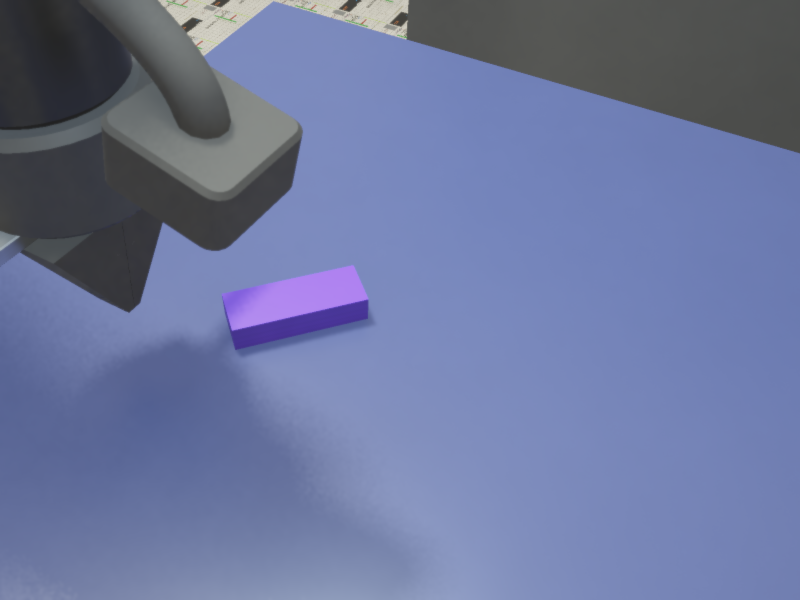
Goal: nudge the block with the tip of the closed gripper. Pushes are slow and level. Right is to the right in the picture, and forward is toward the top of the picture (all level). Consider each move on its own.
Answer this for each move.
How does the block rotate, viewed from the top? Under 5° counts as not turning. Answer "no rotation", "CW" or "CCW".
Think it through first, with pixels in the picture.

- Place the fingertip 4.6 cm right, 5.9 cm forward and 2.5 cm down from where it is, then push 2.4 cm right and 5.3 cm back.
Center of mass: [295, 306]
Path: [258, 250] to [298, 337]
Looking along the push, its line passes 0.5 cm right of the center of mass.
Pushing on the right turns it counterclockwise.
Answer: CCW

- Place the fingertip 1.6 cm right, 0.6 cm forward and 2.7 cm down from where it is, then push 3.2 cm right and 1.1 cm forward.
Center of mass: [295, 306]
Path: [175, 334] to [251, 317]
The line of the push goes through the center of mass.
That leaves almost no lever to turn it.
Answer: no rotation

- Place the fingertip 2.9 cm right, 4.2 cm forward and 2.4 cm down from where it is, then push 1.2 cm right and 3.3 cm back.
Center of mass: [295, 306]
Path: [216, 273] to [231, 328]
Looking along the push, its line passes 3.0 cm right of the center of mass.
Pushing on the right turns it counterclockwise.
Answer: CCW

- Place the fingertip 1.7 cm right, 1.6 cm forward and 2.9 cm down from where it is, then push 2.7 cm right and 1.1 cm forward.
Center of mass: [295, 306]
Path: [181, 319] to [245, 303]
Looking along the push, its line passes 1.1 cm left of the center of mass.
Pushing on the left turns it clockwise.
Answer: CW

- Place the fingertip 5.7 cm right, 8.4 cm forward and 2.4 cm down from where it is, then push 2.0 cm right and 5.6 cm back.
Center of mass: [295, 306]
Path: [285, 214] to [318, 299]
Looking along the push, its line passes 1.0 cm left of the center of mass.
Pushing on the left turns it clockwise.
Answer: CW

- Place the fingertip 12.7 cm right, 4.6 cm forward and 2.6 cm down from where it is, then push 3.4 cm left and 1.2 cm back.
Center of mass: [295, 306]
Path: [428, 276] to [354, 293]
The line of the push goes through the center of mass.
That leaves almost no lever to turn it.
Answer: no rotation
